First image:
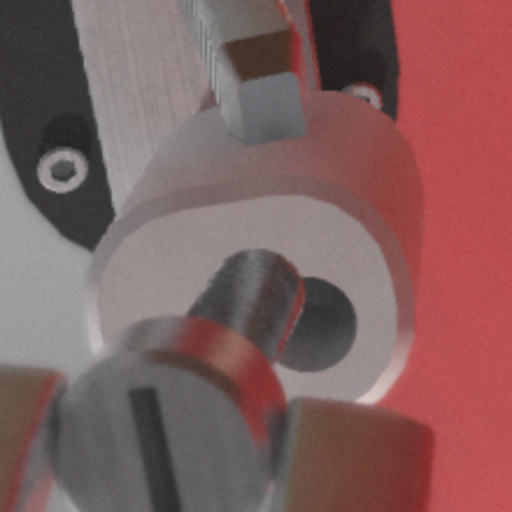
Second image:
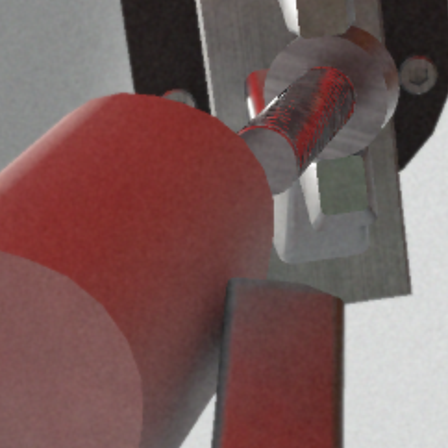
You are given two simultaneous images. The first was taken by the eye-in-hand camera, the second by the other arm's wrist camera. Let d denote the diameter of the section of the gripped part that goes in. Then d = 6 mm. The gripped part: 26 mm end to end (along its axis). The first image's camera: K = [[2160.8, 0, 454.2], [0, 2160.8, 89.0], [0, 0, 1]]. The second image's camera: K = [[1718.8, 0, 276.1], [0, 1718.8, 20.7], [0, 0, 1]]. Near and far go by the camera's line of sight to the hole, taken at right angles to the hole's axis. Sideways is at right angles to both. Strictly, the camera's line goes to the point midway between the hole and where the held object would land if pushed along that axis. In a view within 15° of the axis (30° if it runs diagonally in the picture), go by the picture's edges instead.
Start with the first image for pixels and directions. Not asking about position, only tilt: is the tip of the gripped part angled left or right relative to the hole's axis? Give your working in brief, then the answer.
Tip at (259, 292)
20 mm back along its center line: (185, 413)
If it were straight, that would be at (220, 407)
The difference has a component of 31.9 px left
At about 19.04 px/mm, that's 31.9 / 19.04 = 1.7 mm
Its back end leans asin(1.7 / 20) = 5° that way, so its tip points right
Final answer: right

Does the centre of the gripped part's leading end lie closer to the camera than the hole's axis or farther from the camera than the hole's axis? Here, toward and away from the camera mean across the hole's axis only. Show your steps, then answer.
The first image: tip at (259, 292), hole at (307, 324)
The second image: tip at (262, 161), hole at (145, 181)
Let g be the gap along the axis, d the offset away from the first image's camera, and s the offset to the right in the first image
s ≈ -3.5 mm
In the first image it looks -1.2 mm out along the axis: 0.33 g + 0.94 d + 0.04 s = -1.2
In the second image it looks 7.3 mm out along the axis: 0.51 g - 0.73 d + 0.46 s = 7.3
Solving: g = 10.6 mm, d = -4.8 mm
Final answer: closer

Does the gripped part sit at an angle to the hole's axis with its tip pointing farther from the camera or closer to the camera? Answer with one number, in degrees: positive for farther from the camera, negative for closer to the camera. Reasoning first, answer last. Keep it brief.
If it were straight, the gripped part would be seen about 19° from end-on
It's seen about 22° from end-on
Its back end leans 22 - 19 = 3° farther from the camera, so its tip points closer to the camera
Final answer: -3

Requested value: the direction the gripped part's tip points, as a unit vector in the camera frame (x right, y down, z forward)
[0.11, -0.23, 0.97]

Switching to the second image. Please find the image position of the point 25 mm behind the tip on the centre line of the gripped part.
(336, 85)

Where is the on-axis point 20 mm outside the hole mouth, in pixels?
(230, 91)

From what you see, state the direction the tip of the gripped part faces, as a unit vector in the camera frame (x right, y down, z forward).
[-0.26, 0.20, -0.94]

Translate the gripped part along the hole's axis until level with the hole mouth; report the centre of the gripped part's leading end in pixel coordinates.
(219, 215)

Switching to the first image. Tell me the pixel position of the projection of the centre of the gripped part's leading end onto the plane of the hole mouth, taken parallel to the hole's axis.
(275, 243)

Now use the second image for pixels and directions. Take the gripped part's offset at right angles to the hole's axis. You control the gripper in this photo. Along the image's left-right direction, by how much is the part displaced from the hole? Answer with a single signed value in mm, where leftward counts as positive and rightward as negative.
-5.7 mm

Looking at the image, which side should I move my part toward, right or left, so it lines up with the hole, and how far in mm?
Left, 5.7 mm
